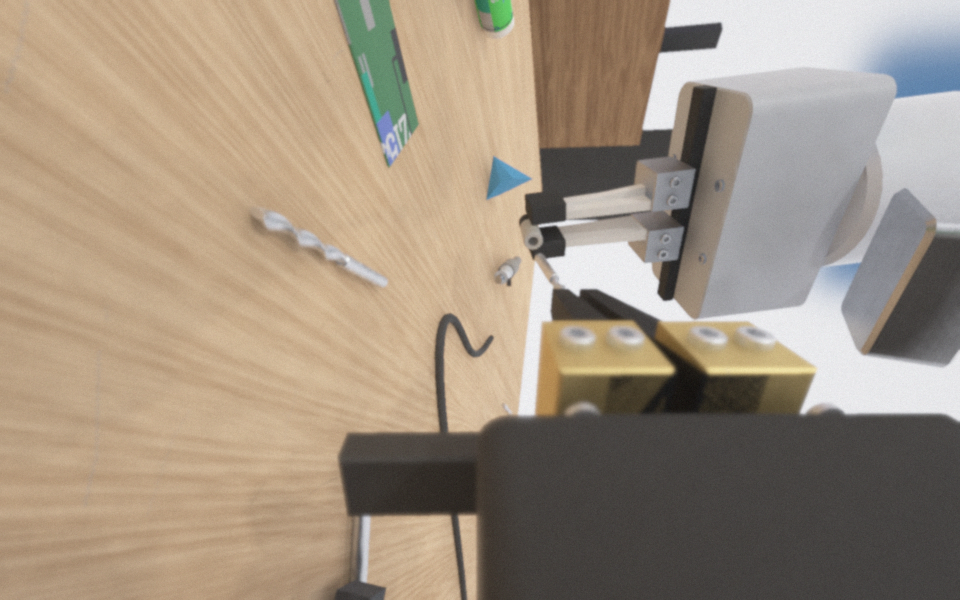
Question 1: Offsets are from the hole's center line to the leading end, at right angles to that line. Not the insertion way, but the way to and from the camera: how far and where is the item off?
4.1 mm too far from the camera
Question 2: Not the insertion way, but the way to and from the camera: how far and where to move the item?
4.1 mm closer to the camera
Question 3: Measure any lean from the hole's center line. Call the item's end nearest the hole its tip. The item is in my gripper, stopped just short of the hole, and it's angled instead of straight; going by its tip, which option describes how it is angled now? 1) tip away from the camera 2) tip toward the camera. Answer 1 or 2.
1
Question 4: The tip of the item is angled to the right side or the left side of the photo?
It is angled to the left side.
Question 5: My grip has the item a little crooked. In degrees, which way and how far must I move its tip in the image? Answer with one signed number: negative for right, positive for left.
-6.3°
